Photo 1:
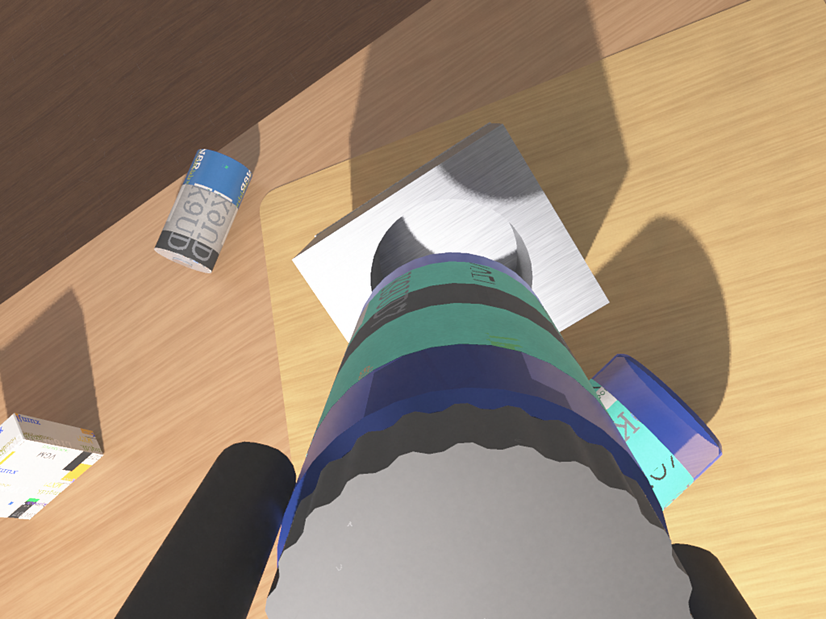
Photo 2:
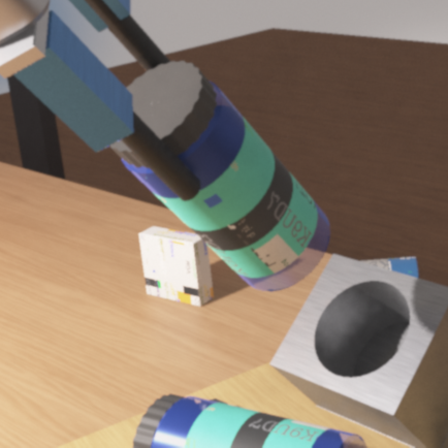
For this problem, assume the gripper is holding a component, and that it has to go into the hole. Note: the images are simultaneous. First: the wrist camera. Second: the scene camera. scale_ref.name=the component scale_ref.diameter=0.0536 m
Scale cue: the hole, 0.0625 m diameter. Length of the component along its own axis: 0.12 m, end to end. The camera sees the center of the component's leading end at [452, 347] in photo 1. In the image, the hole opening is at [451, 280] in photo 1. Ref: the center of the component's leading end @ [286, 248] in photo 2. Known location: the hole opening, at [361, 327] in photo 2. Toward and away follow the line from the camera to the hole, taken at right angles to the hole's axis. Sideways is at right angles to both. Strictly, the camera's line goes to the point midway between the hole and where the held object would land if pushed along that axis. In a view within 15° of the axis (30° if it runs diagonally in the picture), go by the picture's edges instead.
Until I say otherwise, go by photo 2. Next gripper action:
It's lined up and straight, so push it straight in.
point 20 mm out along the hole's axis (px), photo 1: [452, 291]
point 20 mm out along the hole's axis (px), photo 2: [346, 311]
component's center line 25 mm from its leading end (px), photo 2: [262, 222]
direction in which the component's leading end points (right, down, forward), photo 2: [0.43, 0.60, 0.68]
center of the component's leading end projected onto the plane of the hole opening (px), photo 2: [359, 325]
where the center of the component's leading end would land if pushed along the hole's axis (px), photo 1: [446, 281]
